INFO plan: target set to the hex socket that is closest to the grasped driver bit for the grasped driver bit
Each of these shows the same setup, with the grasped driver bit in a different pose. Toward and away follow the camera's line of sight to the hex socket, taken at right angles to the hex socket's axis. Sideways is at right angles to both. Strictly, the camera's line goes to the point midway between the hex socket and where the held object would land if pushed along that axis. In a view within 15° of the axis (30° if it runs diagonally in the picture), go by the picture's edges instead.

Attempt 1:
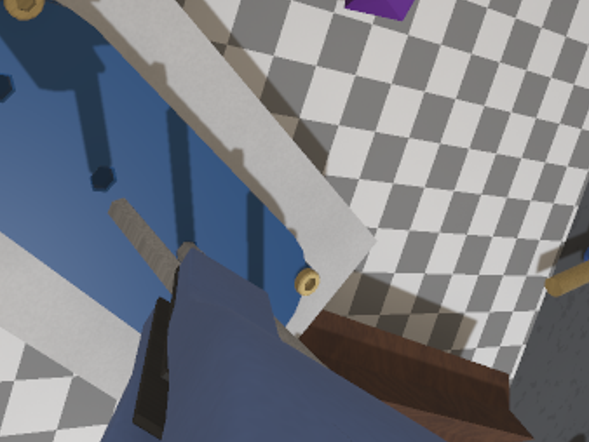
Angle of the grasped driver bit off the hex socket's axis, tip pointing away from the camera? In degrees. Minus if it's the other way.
-2

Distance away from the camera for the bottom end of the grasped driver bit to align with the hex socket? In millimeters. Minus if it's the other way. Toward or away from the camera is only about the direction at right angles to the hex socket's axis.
-2.4

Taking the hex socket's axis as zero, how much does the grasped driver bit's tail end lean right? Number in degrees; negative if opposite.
-2

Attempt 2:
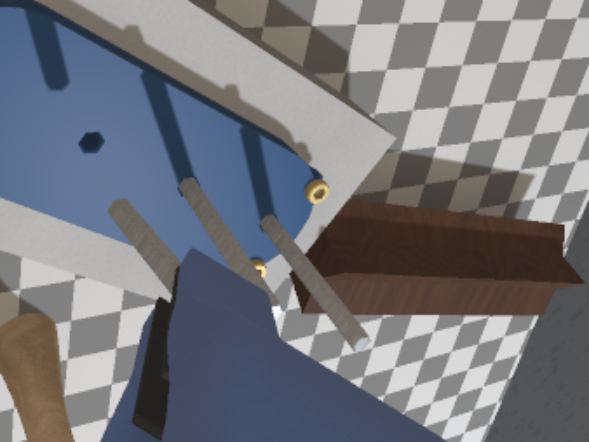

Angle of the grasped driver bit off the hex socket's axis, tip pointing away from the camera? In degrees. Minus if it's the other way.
4

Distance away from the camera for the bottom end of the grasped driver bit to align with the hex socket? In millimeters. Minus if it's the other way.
-0.6

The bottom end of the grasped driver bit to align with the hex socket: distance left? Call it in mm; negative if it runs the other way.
-1.1

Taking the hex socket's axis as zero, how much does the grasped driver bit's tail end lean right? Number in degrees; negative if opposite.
8

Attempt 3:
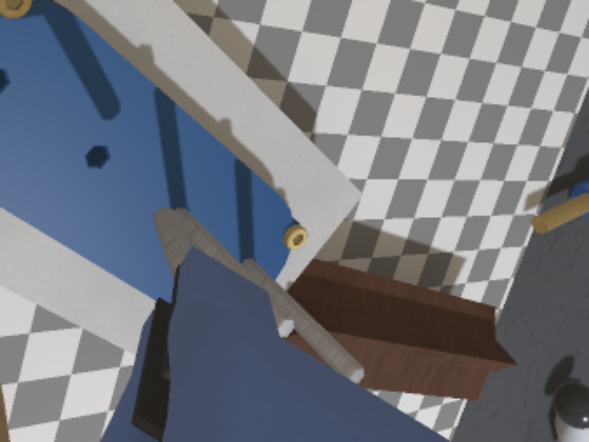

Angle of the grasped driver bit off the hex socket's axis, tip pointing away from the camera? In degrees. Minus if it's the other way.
17

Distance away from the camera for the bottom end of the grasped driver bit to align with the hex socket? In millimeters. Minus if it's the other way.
-7.6

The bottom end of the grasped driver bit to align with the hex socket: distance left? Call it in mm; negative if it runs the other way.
1.8

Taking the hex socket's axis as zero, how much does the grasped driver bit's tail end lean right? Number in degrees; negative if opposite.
-9

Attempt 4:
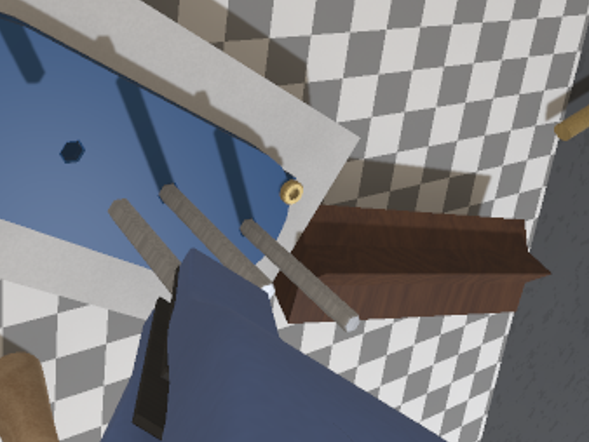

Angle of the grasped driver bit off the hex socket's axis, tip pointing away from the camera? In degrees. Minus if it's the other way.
0

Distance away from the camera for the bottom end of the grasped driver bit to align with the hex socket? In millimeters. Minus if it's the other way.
0.0

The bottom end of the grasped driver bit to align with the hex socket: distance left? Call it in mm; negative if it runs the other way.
0.0

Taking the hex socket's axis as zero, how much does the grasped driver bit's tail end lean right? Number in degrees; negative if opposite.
0

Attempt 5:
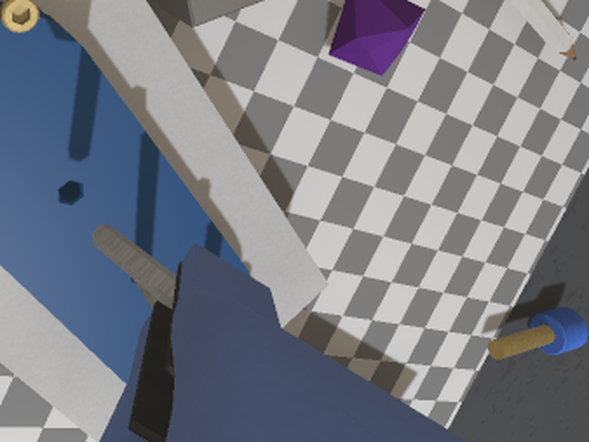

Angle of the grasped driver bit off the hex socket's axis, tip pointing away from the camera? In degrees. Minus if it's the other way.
3

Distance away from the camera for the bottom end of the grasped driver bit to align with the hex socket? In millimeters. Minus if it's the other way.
-2.6

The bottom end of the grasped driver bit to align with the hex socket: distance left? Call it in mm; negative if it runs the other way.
0.4

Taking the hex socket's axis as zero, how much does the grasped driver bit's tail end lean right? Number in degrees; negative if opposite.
10

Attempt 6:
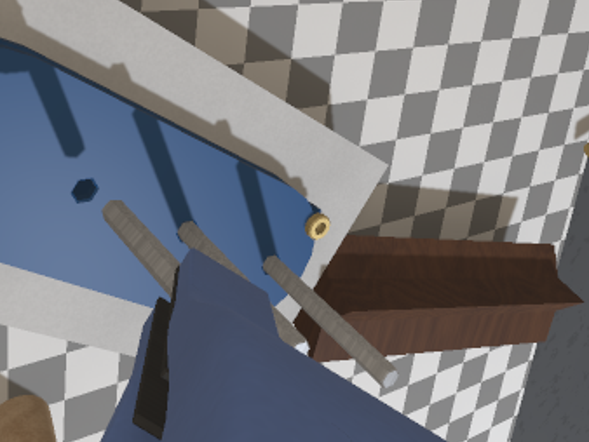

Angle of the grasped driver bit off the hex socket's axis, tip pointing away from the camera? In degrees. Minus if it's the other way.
-2

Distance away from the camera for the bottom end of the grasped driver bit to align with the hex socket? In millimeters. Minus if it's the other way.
0.7

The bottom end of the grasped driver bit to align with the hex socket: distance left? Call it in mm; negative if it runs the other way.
1.8

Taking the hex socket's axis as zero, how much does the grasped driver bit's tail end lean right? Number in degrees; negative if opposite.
2

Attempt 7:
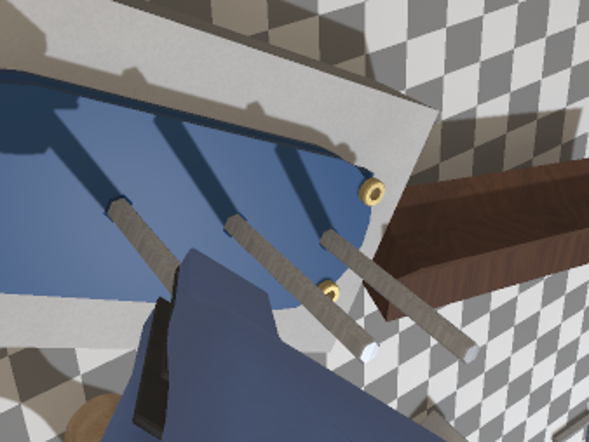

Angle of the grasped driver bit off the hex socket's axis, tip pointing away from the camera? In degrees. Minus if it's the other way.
0

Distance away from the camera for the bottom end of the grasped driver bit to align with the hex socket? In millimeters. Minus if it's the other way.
0.0

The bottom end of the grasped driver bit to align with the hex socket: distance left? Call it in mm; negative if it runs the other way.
0.0

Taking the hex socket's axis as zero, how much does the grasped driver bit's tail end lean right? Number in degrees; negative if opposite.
0

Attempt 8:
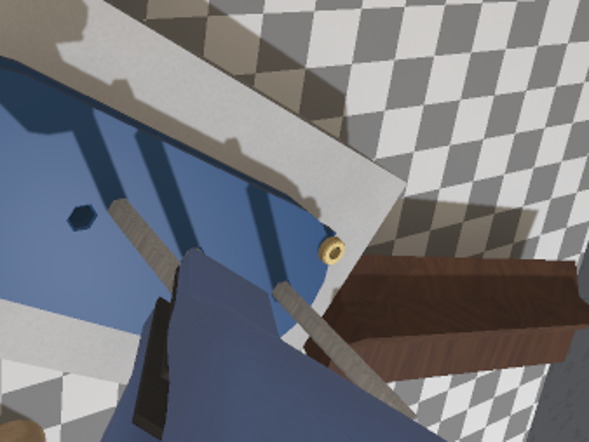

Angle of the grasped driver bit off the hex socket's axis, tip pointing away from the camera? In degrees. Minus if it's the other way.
1

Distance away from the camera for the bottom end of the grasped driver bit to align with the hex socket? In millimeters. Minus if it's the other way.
-3.0

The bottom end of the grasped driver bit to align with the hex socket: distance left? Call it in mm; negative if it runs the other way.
6.2

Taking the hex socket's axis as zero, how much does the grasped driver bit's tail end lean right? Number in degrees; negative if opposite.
1
